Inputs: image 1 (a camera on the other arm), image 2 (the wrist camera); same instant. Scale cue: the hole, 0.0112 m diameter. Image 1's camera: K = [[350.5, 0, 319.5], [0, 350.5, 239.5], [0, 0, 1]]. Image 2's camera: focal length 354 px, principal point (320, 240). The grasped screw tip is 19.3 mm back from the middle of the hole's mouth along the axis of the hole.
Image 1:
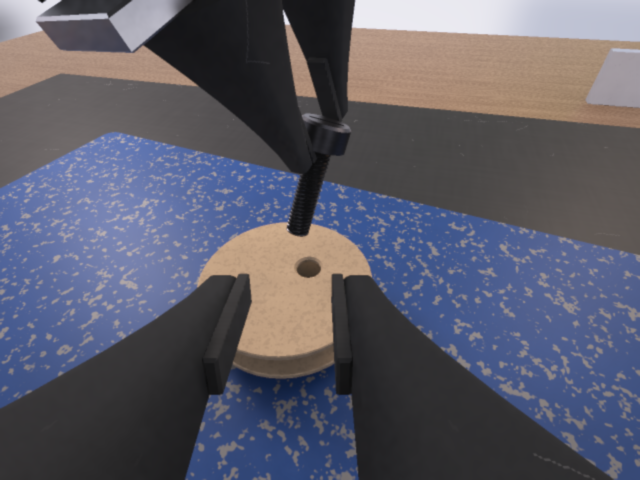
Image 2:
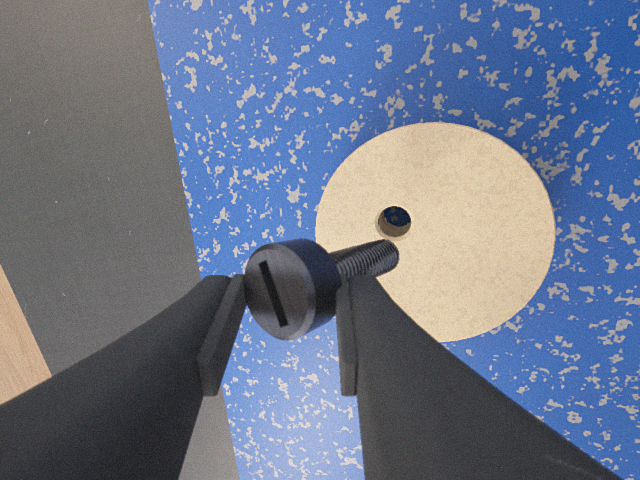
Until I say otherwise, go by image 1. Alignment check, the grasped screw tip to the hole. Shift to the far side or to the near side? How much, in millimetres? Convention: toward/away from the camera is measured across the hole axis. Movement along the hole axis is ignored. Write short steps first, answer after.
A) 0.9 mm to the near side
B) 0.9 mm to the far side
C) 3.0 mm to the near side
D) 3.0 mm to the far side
Image 1: leading end at (297, 231), hole at (308, 267)
Image 2: leading end at (384, 255), hole at (394, 222)
Let g be the gap along the axis, d the offset away from image 1's camera, and s the offset to the right in image 1
s ≈ -3.9 mm
In image 1 it looks 15.3 mm out along the axis: 0.68 g + 0.73 d + 0.01 s = 15.3
In image 2 it looks 1.3 mm across the axis (right is positive): -0.6 d - 0.8 s = 1.3
Solving: g = 19.3 mm, d = 3.0 mm
Answer: C
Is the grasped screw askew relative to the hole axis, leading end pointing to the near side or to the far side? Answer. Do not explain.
near side
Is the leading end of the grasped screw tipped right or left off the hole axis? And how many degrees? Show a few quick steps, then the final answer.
Leading end at (297, 231)
30 mm back along its center line: (315, 163)
If it were straight, that would be at (292, 168)
The difference has a component of 23.7 px right
At about 2.69 px/mm, that's 23.7 / 2.69 = 8.8 mm
Its rear end leans asin(8.8 / 30) = 17° that way, so its leading end points left
Answer: 17° left
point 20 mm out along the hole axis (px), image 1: (306, 234)
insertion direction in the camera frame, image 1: [0.01, 0.73, 0.68]
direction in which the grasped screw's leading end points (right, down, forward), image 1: [-0.26, 0.85, 0.46]
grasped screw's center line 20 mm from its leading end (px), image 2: (347, 268)
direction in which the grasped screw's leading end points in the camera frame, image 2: [0.60, -0.12, 0.79]
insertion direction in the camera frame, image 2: [0.30, -0.29, 0.91]
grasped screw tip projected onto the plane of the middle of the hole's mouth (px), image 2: (392, 236)
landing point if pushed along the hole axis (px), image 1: (299, 262)
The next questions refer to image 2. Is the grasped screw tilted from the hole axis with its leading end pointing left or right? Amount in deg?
21° right
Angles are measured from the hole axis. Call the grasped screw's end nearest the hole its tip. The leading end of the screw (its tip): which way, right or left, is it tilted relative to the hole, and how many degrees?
Right, 21°
